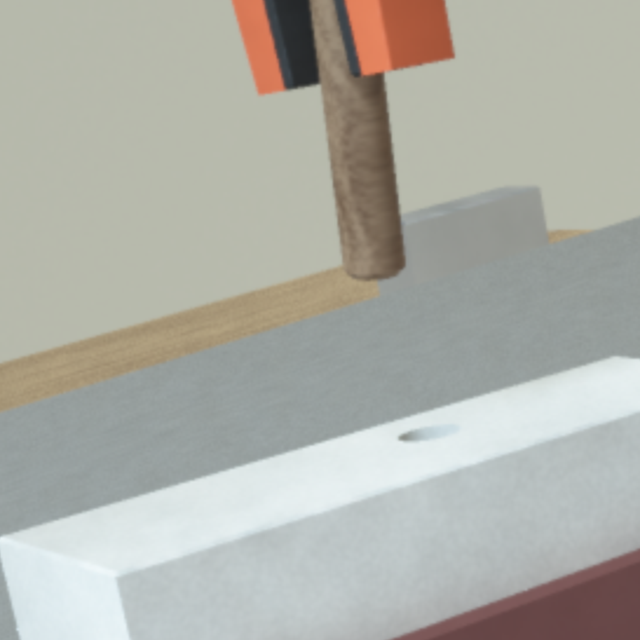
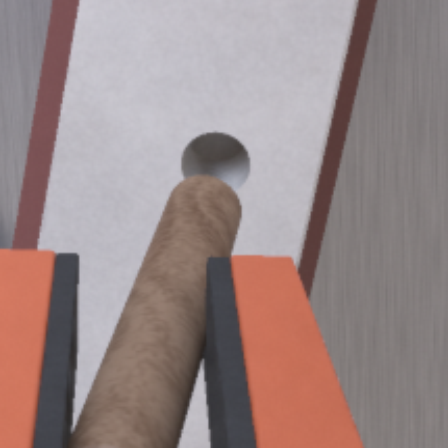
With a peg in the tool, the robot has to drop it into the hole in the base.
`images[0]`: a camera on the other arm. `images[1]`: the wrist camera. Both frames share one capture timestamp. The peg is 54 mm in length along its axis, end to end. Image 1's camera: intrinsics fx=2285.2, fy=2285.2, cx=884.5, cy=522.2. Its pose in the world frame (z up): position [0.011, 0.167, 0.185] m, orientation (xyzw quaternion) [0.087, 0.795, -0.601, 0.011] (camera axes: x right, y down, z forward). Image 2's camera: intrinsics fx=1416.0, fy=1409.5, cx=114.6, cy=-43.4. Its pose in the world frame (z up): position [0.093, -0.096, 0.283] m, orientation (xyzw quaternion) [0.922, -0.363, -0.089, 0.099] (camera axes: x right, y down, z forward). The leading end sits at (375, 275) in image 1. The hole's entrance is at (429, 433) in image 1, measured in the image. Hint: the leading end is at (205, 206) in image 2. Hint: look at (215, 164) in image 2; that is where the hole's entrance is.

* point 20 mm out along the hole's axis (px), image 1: (403, 290)
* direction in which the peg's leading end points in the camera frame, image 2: [0.20, -0.24, 0.95]
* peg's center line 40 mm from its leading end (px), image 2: (138, 401)
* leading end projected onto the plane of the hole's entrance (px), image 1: (407, 442)
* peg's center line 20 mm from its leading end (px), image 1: (357, 124)
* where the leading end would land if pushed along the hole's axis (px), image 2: (211, 129)
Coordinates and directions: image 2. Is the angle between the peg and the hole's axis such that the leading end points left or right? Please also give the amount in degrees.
right, 6°
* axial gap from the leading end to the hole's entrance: 23.1 mm
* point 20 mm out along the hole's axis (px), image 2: (211, 233)
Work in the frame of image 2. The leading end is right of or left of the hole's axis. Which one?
left
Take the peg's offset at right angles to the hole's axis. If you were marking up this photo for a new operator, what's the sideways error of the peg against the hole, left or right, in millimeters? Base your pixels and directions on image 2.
Left, 0.8 mm
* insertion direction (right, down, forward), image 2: [0.09, -0.25, 0.96]
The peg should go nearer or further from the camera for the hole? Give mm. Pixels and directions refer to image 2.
Further, 4.7 mm.
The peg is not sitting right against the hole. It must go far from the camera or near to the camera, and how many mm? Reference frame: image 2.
Far from the camera, by 4.7 mm.
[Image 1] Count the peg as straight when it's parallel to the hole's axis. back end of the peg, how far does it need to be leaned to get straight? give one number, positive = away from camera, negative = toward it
+5°
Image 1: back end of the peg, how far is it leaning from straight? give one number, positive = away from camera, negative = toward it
-5°
